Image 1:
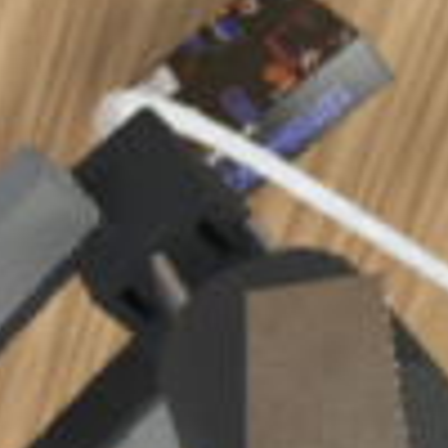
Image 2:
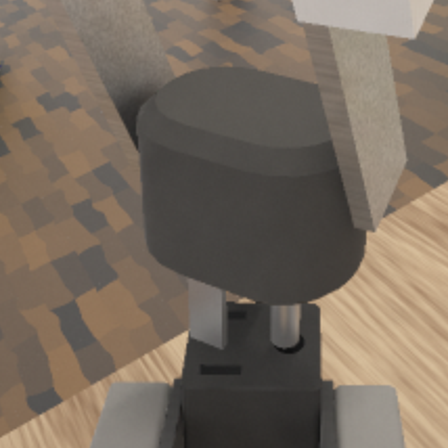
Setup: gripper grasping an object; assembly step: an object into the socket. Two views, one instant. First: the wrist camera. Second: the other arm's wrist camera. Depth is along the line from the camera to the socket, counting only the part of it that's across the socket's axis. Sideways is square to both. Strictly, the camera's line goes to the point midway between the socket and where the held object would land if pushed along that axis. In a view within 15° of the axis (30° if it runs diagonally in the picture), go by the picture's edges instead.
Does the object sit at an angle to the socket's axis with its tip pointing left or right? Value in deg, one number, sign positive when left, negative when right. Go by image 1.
1
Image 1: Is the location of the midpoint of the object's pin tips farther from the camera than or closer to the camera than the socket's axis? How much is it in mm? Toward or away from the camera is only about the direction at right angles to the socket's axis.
0.5 mm closer
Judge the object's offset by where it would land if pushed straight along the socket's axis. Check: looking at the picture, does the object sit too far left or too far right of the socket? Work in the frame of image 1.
Too far right
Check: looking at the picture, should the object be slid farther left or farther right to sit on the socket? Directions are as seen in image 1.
Farther left
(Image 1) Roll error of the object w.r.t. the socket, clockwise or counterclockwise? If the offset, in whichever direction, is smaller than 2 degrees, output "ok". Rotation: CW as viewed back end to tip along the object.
clockwise
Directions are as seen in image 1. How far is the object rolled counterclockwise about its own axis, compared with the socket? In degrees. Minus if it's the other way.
-26
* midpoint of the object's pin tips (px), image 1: [215, 285]
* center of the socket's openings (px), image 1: [200, 293]
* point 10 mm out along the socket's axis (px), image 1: [228, 339]
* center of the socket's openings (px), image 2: [254, 341]
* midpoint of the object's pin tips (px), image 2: [254, 328]
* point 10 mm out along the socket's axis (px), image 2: [253, 295]
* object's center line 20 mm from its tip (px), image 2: [254, 232]
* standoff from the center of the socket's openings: 0.9 mm
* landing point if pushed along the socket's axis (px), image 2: [254, 332]
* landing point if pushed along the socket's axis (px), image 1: [212, 281]
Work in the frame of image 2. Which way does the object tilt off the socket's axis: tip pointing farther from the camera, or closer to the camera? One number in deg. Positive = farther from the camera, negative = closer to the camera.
-1
